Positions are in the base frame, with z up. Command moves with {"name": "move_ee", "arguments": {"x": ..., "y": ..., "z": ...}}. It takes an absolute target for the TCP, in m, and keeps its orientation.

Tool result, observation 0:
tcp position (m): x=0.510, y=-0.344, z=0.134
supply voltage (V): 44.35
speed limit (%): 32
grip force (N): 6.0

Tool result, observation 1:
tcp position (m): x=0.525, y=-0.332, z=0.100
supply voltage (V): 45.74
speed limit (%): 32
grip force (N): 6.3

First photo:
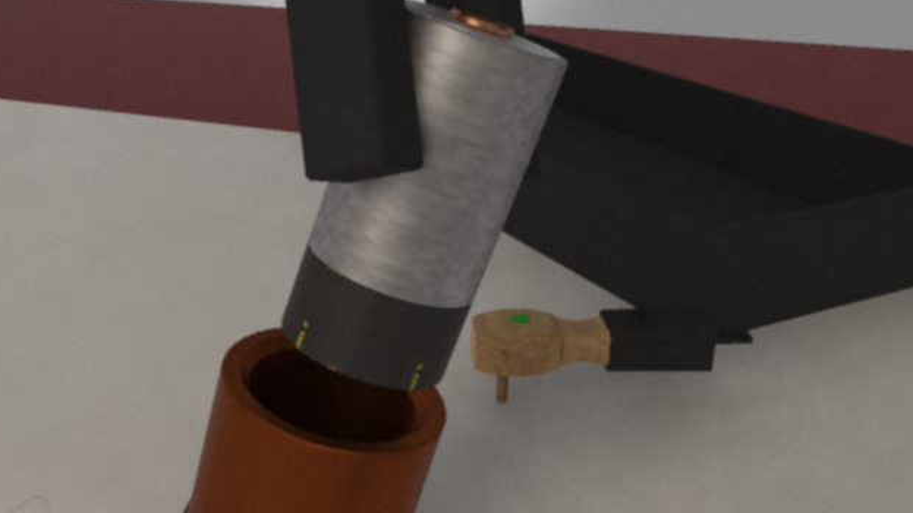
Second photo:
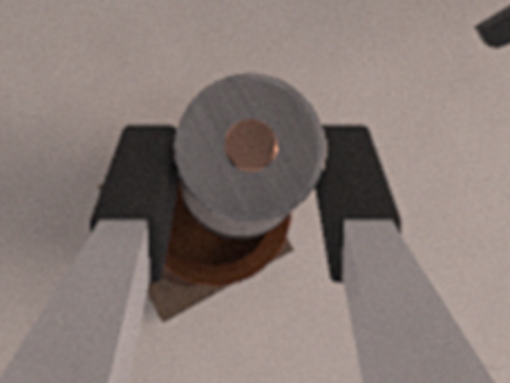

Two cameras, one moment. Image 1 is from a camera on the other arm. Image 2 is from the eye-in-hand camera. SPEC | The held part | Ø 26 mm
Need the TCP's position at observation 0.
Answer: x=0.510, y=-0.344, z=0.134

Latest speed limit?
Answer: 32%

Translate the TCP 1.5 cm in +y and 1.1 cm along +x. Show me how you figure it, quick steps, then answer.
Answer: Now at x=0.525, y=-0.332, z=0.100
Move by x=0.011, y=0.015, z=0.000
x: 0.525 + 0.011 = 0.536
y: -0.332 + 0.015 = -0.317
z: 0.100 + 0.000 = 0.100
Answer: {"name": "move_ee", "arguments": {"x": 0.536, "y": -0.317, "z": 0.100}}
